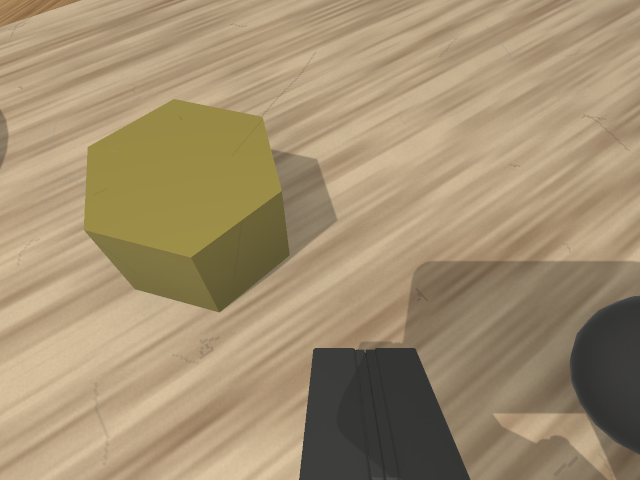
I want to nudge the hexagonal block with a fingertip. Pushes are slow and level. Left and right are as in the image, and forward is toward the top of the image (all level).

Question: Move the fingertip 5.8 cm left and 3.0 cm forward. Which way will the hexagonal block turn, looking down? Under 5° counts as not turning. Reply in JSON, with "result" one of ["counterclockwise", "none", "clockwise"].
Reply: {"result": "clockwise"}

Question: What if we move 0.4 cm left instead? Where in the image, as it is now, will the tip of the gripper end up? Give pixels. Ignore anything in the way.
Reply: (344, 369)
